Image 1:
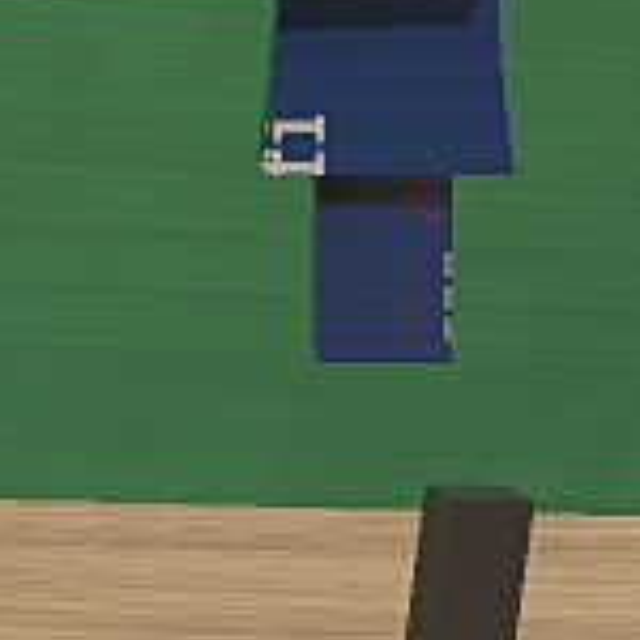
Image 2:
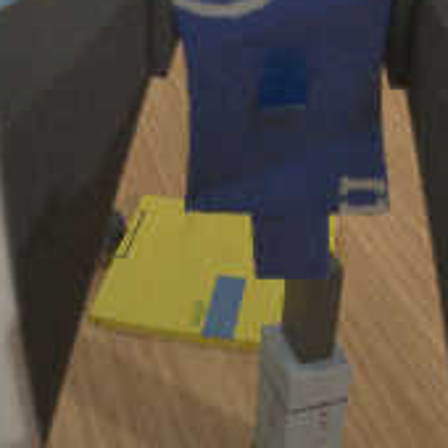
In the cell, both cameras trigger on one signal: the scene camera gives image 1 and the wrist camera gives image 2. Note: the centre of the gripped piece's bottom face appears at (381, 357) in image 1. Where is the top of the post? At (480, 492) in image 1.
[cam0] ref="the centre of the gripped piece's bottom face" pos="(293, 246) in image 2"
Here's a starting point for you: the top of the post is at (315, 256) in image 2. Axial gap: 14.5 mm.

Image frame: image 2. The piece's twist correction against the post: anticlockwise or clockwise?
The twist correction is anticlockwise.
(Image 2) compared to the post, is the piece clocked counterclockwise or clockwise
clockwise
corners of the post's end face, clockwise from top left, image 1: (425, 484), (508, 485), (535, 500), (451, 498)
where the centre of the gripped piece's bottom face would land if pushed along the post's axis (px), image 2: (288, 301)
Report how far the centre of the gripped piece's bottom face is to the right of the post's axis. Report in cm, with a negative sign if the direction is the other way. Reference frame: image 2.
-0.42
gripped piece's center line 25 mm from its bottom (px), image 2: (290, 145)
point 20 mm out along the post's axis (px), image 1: (502, 333)
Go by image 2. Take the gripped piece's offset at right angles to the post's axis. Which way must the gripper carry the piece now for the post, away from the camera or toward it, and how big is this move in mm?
Away from the camera, 14.0 mm.
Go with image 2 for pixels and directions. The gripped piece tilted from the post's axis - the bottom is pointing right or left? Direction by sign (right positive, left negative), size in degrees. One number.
4
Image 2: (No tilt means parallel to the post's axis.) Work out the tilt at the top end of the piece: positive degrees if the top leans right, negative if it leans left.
-4°
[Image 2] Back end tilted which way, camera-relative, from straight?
Toward the camera.
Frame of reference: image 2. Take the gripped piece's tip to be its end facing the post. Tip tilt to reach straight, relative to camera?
7° toward the camera.
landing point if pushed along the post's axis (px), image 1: (366, 471)
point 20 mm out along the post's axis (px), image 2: (322, 180)
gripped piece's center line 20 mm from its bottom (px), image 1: (382, 194)
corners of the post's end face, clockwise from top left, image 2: (287, 242), (321, 236), (344, 269), (309, 277)
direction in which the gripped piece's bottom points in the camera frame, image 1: [0.00, 0.99, 0.17]
